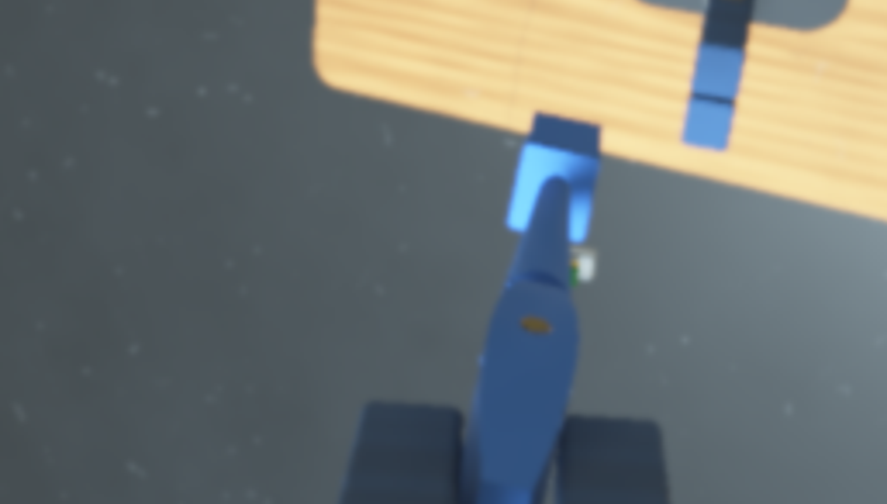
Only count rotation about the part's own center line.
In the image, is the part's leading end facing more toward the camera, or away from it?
away

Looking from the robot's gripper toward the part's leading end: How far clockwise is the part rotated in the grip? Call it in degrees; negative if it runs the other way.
+8
